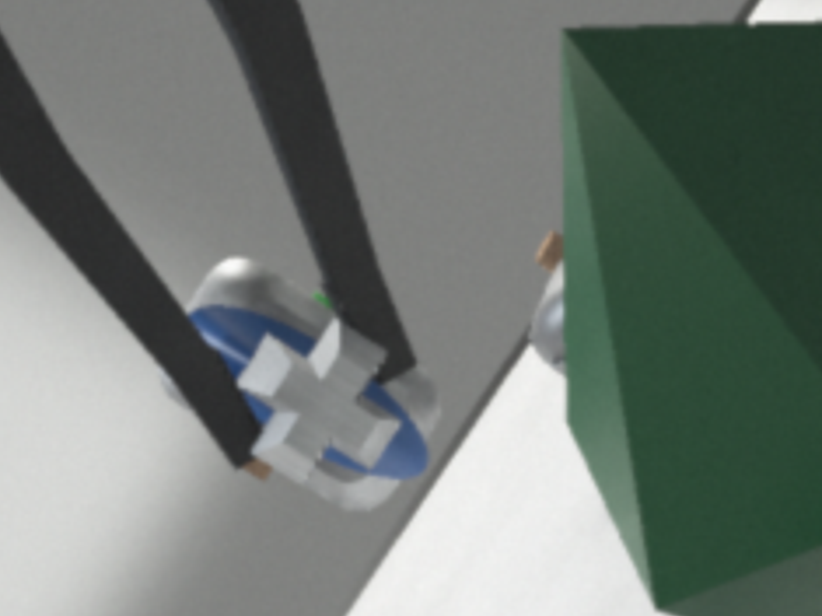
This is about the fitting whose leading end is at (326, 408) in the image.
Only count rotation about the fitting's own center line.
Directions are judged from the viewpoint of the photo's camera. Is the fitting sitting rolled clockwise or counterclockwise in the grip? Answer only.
counterclockwise
